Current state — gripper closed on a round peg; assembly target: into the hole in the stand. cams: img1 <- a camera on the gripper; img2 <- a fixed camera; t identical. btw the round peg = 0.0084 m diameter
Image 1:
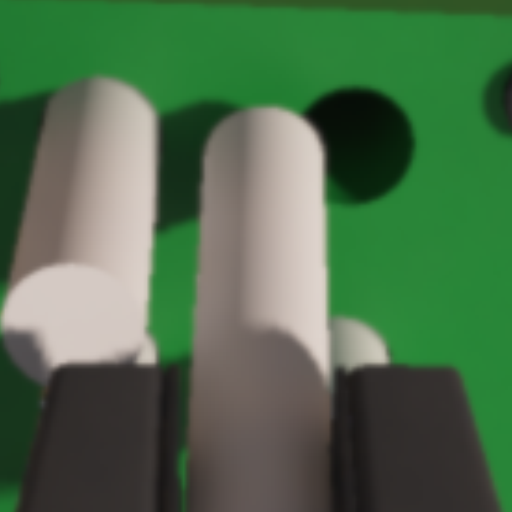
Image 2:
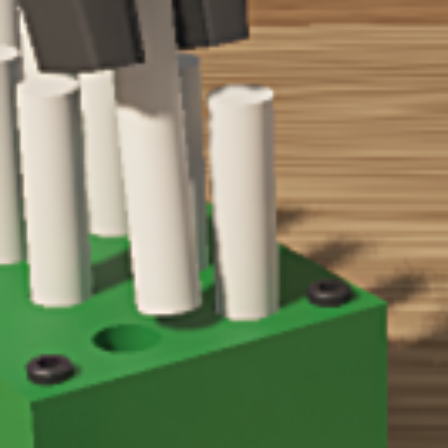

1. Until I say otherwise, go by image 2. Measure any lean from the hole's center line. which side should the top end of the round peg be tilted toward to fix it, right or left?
right
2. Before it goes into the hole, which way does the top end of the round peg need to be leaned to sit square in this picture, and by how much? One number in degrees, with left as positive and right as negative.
-3°
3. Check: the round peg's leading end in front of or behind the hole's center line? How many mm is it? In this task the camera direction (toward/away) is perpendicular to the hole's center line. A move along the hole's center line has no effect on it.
3 mm behind
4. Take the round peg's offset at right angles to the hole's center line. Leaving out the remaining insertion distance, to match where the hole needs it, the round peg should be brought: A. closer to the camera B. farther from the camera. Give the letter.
A
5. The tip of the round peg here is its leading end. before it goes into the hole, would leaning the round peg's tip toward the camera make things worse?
yes
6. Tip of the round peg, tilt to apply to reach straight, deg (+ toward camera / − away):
-8°
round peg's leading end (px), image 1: (263, 160)
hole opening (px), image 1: (352, 147)
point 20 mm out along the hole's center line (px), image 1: (372, 266)
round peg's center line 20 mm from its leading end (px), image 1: (260, 326)
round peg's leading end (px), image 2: (169, 305)
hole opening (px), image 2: (126, 338)
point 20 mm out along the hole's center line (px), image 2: (118, 196)
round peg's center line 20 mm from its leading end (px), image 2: (154, 157)
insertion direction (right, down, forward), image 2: [0.05, 0.91, 0.40]
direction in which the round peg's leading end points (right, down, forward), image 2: [0.10, 0.96, 0.26]
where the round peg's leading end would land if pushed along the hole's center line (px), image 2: (170, 326)
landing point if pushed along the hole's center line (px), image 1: (262, 144)
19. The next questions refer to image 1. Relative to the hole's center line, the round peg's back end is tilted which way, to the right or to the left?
left
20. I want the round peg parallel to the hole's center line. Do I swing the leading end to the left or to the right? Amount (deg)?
3° left
